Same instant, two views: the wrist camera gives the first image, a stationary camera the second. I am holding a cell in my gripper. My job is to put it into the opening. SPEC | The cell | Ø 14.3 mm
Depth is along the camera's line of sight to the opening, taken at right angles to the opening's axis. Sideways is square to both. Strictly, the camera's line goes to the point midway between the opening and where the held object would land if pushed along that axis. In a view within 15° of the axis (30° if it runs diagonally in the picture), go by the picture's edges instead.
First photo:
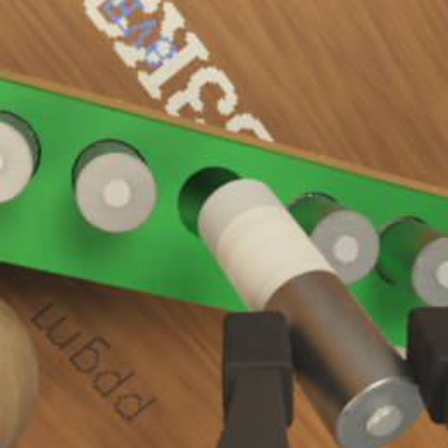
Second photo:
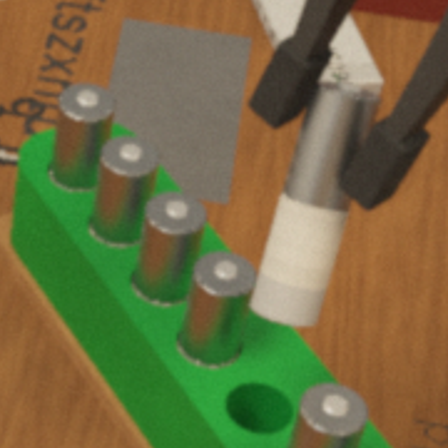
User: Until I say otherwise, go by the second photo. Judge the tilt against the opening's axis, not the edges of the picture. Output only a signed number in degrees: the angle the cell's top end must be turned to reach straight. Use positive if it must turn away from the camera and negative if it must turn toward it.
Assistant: -29
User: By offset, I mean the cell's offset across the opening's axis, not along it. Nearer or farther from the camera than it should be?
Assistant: nearer
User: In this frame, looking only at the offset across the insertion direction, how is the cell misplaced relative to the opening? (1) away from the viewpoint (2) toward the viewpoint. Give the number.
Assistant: 2
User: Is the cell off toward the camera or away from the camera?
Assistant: toward the camera
